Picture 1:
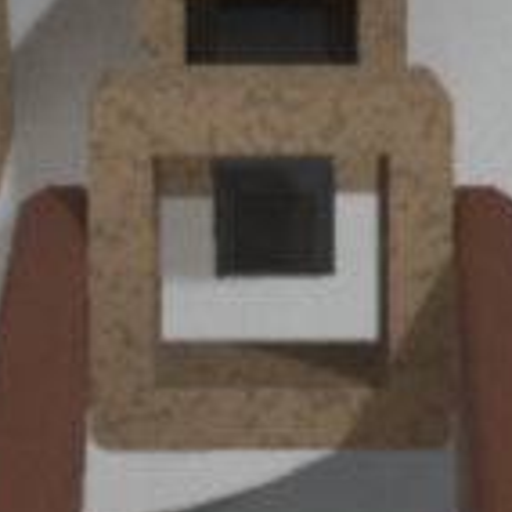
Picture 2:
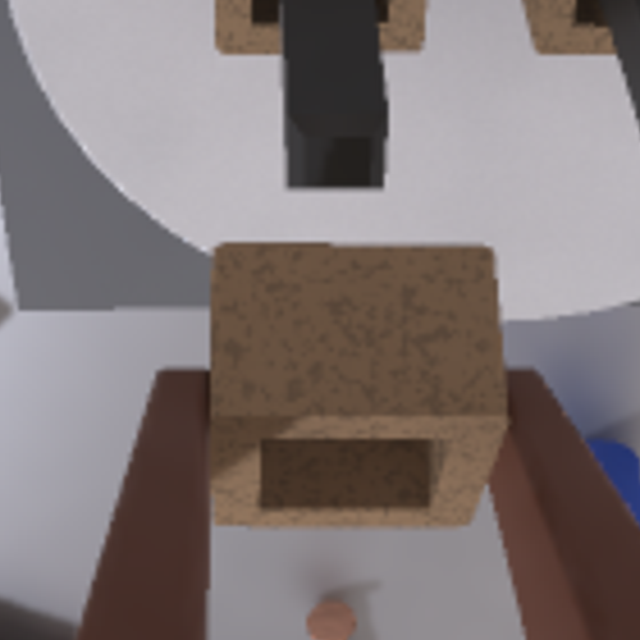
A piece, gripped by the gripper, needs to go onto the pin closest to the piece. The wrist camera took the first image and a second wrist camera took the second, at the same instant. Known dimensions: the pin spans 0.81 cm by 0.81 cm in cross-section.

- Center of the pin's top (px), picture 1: (274, 230)

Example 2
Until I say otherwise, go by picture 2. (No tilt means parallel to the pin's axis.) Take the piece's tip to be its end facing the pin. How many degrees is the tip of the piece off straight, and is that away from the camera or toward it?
15°, toward the camera

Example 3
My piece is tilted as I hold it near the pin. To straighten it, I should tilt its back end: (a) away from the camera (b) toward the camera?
b

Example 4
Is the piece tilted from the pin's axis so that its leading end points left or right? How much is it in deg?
Right, 2 degrees

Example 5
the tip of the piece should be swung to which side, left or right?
left

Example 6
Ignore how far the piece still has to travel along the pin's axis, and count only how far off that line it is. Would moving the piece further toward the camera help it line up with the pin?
Yes

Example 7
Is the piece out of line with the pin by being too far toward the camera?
No
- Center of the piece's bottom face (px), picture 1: (269, 232)
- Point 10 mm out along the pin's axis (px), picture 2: (343, 248)
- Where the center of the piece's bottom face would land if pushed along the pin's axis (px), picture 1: (268, 158)
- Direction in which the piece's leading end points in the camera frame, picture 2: [0.01, -0.89, 0.46]
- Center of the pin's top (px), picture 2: (337, 163)
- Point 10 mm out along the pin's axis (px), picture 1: (274, 297)
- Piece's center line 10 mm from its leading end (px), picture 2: (349, 429)
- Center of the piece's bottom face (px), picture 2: (345, 311)
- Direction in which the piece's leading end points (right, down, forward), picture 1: [-0.01, -0.16, 0.99]
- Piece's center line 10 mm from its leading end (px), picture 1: (270, 260)
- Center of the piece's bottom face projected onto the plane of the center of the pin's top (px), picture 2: (338, 210)
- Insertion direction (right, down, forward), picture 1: [0.00, -0.41, 0.91]

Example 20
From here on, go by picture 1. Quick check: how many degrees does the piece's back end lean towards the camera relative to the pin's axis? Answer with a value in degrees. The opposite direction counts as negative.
+15

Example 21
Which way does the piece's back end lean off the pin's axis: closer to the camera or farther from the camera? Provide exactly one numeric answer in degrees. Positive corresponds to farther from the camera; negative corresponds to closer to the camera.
-15
